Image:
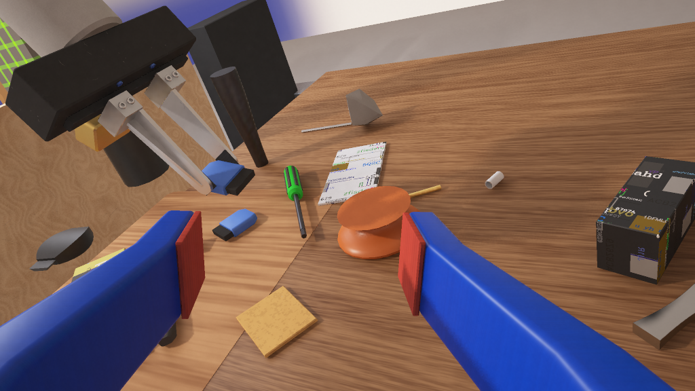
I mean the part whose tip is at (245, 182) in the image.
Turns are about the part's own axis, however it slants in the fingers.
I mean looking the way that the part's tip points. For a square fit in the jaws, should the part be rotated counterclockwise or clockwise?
Counterclockwise
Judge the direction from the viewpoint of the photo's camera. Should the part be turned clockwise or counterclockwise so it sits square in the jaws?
Clockwise
